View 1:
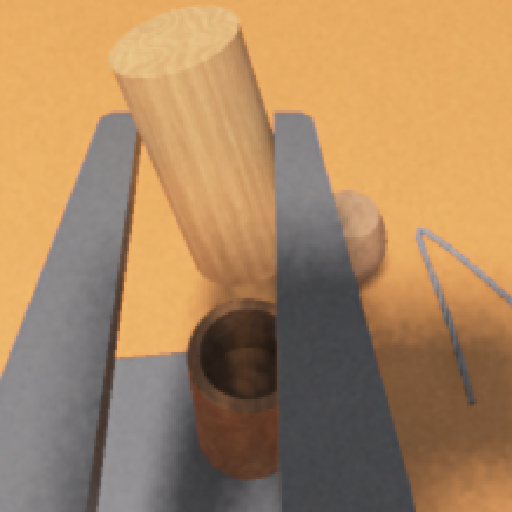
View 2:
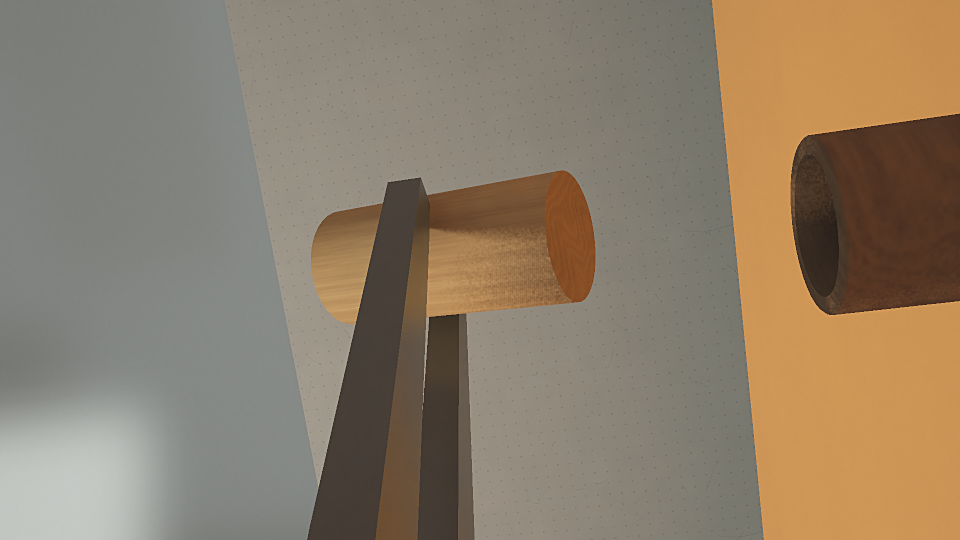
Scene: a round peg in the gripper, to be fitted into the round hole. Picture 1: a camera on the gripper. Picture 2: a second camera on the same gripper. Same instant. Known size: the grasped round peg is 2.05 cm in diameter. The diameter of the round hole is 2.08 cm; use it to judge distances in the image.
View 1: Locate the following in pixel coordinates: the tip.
[247, 243]
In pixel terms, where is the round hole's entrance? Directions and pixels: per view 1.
[248, 352]
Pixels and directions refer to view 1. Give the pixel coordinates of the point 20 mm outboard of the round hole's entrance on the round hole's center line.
[247, 304]
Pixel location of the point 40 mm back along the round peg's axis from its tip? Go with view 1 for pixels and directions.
[180, 57]
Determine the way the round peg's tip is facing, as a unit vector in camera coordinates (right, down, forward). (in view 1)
[0.25, 0.78, 0.57]
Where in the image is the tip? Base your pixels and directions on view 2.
[571, 236]
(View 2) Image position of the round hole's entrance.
[814, 225]
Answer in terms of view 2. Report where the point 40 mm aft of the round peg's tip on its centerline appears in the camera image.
[362, 265]
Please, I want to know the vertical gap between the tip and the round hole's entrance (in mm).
34.9 mm
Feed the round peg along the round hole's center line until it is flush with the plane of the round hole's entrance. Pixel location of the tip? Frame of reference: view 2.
[807, 205]
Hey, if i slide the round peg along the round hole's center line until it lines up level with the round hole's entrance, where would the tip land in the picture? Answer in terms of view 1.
[249, 335]
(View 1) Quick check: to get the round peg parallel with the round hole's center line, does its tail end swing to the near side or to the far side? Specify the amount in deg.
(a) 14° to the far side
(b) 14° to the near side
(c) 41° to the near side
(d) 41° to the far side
b
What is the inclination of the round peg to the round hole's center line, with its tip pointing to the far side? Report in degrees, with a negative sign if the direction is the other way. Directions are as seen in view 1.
-14
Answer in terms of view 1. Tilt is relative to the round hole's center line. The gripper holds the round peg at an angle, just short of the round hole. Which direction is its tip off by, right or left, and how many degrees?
Right, 14 degrees
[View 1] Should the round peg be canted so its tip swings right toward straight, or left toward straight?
Left
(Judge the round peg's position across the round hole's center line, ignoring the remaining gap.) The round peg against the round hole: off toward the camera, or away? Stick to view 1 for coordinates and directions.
away
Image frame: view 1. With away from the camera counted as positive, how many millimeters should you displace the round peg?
-3.9 mm
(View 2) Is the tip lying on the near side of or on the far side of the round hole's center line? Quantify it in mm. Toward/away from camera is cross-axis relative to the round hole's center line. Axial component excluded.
far side, 2.5 mm
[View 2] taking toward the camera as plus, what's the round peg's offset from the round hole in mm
-2.5 mm
